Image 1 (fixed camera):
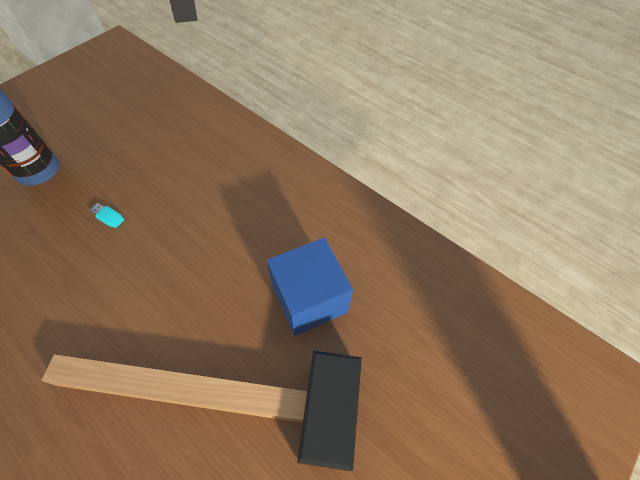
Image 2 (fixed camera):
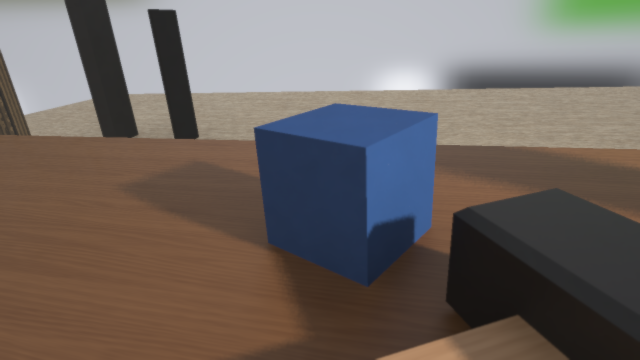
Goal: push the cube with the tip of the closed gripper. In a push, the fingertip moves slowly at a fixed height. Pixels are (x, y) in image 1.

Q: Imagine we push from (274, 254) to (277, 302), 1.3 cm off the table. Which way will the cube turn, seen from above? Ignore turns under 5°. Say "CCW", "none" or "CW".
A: CCW
